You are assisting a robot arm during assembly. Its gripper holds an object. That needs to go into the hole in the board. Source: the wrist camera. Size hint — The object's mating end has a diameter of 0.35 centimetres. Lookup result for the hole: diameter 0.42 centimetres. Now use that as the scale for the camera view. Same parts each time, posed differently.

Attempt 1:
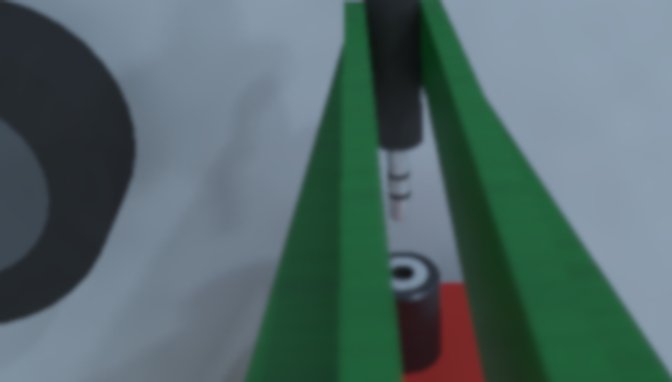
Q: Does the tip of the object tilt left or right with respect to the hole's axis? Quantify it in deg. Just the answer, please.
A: 0 degrees

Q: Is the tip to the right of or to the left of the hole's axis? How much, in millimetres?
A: 0.0 mm

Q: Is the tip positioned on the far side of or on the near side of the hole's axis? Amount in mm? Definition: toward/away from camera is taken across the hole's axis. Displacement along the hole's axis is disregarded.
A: 0.0 mm

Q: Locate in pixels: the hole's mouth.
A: [402, 273]

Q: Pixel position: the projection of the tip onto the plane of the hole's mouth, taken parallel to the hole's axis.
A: [402, 273]

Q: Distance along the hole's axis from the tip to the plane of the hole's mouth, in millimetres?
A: 10.6 mm

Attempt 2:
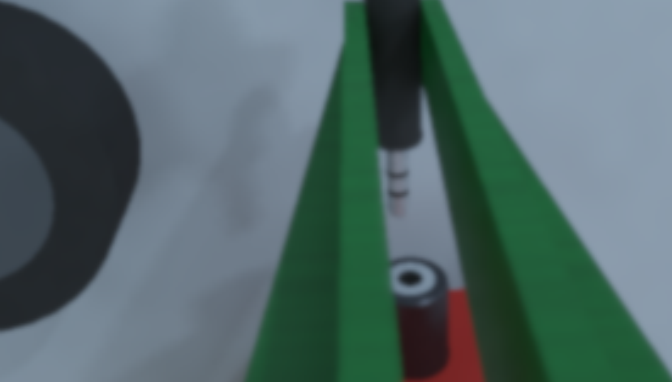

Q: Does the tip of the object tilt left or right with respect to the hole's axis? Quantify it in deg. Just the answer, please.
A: 0 degrees

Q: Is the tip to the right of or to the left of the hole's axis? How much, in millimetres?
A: Left, 1.4 mm

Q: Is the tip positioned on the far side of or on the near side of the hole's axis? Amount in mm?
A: Far side, 2.6 mm

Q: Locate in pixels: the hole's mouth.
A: [410, 278]

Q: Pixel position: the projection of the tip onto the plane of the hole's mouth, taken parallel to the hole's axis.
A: [401, 268]

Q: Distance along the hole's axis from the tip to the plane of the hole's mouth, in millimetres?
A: 10.5 mm

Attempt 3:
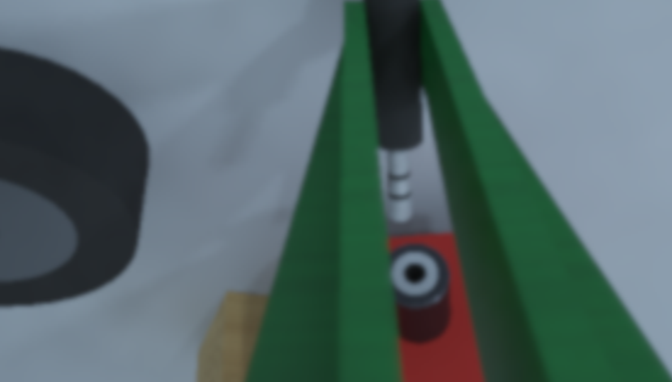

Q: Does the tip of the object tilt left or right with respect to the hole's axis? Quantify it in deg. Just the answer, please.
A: Left, 3 degrees

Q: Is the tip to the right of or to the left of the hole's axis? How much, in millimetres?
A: Left, 1.5 mm

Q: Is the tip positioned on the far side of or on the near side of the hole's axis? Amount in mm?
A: Near side, 0.8 mm

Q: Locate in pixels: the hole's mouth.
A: [414, 273]

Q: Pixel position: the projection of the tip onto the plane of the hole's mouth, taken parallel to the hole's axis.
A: [406, 278]

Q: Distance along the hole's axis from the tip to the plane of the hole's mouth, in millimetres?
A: 20.0 mm

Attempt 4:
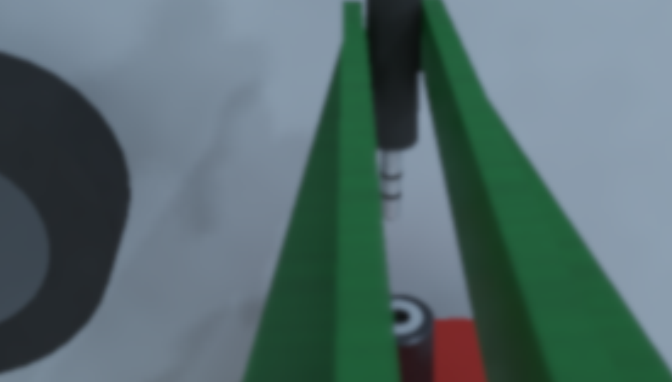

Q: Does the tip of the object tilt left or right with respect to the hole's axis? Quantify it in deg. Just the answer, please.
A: Left, 2 degrees

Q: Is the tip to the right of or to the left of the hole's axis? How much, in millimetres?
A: Left, 1.0 mm

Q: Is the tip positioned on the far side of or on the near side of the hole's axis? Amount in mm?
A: Near side, 1.1 mm

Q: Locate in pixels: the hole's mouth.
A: [398, 316]

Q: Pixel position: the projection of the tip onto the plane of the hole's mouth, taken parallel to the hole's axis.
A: [392, 321]

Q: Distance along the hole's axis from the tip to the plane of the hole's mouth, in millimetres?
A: 20.5 mm
